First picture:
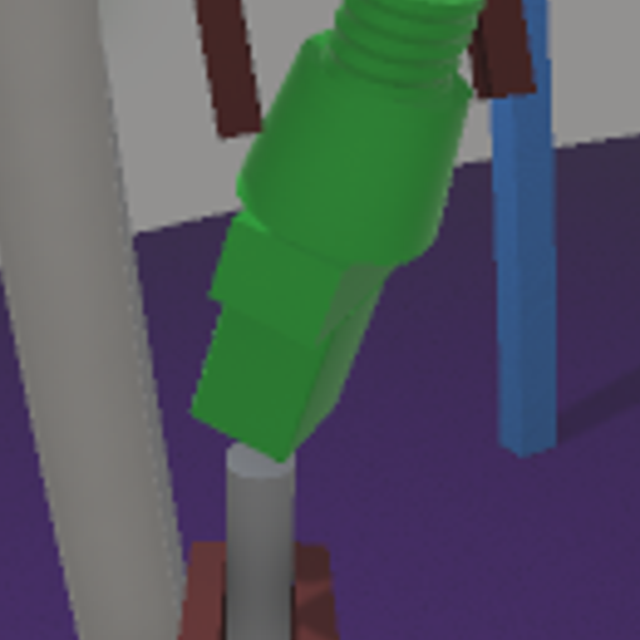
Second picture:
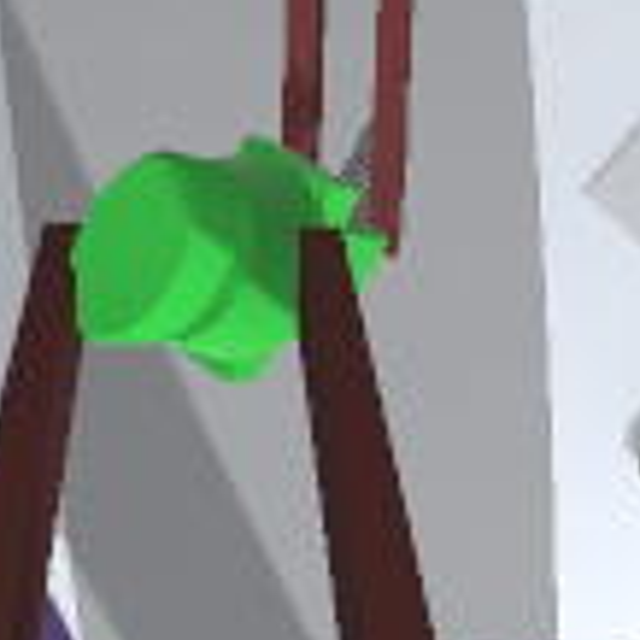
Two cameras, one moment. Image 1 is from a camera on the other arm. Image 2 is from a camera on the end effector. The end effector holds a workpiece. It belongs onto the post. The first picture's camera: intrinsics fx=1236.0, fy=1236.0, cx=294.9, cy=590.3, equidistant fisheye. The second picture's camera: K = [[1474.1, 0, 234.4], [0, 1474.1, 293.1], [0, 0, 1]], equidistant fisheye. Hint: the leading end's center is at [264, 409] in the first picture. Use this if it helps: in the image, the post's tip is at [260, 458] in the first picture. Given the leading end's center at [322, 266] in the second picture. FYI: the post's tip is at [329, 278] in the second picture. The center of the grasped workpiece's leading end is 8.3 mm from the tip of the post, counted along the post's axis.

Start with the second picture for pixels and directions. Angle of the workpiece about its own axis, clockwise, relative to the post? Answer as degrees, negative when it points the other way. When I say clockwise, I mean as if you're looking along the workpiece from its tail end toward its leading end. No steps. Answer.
24
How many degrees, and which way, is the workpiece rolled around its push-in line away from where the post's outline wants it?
24° clockwise.
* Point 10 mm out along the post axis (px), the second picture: [322, 296]
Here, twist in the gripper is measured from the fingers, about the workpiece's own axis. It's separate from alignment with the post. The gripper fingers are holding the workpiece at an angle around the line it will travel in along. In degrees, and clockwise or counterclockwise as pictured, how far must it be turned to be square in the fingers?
30 degrees, counterclockwise
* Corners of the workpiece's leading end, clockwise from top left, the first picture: [187, 414], [248, 357], [336, 404], [282, 466]
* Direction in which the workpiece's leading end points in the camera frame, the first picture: [-0.29, 0.67, 0.68]
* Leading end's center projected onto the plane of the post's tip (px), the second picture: [328, 253]
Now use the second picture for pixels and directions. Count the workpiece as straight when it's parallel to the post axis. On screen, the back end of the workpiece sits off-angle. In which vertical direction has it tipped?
Up
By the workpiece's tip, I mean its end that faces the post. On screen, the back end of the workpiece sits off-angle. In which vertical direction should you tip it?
Down
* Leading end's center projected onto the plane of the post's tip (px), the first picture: [263, 470]
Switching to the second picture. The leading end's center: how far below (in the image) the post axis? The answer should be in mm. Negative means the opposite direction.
-3.7
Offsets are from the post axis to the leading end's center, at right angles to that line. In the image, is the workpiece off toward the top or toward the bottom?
Top
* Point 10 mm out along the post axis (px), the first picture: [261, 385]
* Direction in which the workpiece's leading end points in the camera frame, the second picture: [0.40, 0.02, 0.92]
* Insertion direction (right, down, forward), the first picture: [-0.03, 0.86, 0.52]
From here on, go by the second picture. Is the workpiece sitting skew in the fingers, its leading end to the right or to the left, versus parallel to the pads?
Right
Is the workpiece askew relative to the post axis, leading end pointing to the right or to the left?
Right
